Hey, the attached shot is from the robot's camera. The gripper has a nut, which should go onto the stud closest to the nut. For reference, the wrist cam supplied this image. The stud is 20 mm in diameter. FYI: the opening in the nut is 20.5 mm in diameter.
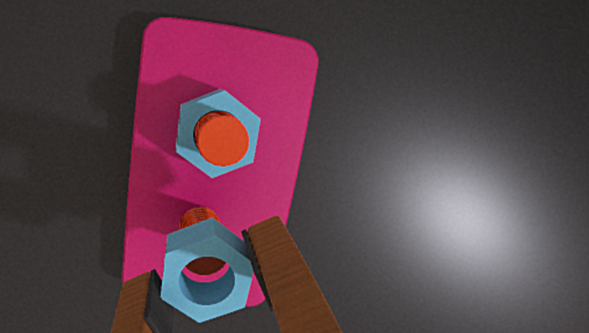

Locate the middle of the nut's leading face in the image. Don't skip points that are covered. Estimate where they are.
(204, 260)
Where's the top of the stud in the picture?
(205, 255)
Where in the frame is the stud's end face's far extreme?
(208, 274)
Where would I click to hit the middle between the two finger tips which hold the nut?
(206, 266)
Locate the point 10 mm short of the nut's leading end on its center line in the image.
(206, 272)
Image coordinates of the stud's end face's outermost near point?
(201, 235)
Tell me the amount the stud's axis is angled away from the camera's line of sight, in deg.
26 degrees
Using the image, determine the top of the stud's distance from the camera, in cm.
16.5 cm
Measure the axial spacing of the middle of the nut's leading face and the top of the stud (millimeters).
3.9 mm
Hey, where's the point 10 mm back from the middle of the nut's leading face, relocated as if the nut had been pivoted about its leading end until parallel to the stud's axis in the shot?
(206, 272)
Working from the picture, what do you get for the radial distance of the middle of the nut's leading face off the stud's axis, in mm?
0.4 mm
